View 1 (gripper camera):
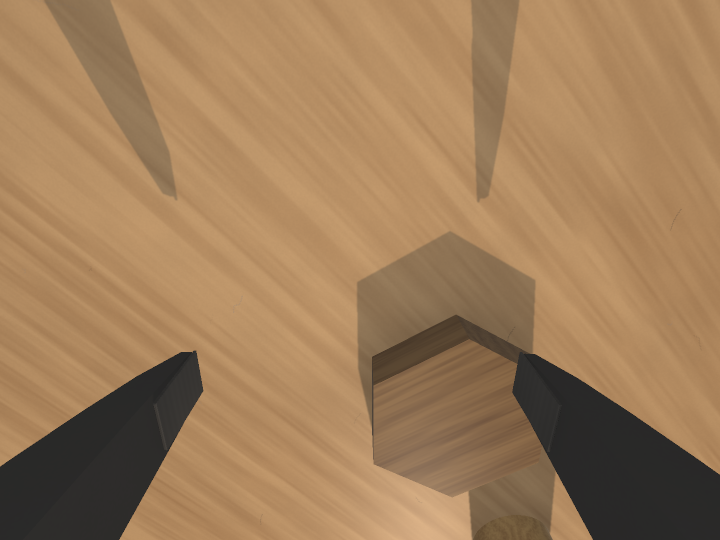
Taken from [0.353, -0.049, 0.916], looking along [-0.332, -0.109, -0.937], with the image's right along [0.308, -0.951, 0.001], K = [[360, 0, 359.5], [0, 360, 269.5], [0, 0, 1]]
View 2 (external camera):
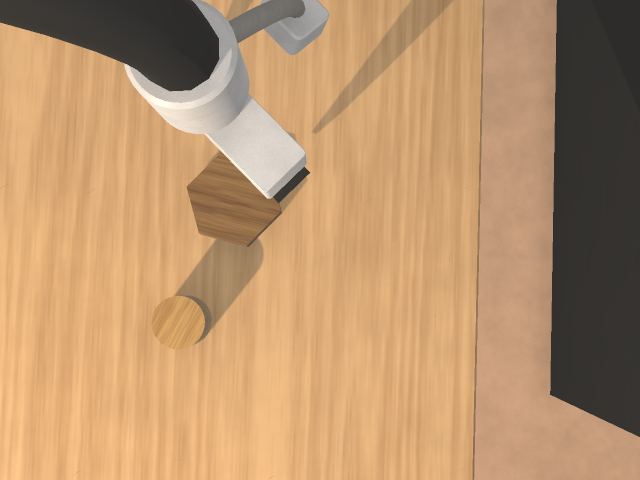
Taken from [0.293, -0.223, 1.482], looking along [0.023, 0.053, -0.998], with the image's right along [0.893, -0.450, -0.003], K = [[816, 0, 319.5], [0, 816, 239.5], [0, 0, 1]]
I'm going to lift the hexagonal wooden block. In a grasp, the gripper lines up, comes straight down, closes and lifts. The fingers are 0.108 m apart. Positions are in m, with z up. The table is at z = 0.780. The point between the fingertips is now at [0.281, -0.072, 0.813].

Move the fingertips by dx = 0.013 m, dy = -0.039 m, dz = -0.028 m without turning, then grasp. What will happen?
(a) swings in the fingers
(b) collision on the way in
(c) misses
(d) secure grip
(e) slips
e
